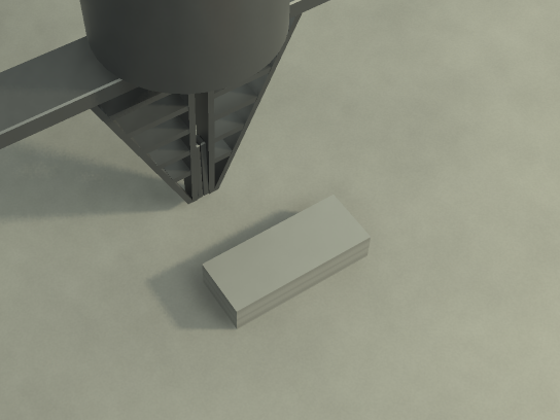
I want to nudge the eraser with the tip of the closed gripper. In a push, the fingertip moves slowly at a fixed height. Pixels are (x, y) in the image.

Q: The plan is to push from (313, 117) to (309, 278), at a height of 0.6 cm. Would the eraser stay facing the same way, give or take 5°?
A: No.

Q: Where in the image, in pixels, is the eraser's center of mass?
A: (286, 259)

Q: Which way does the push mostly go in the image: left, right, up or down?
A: down
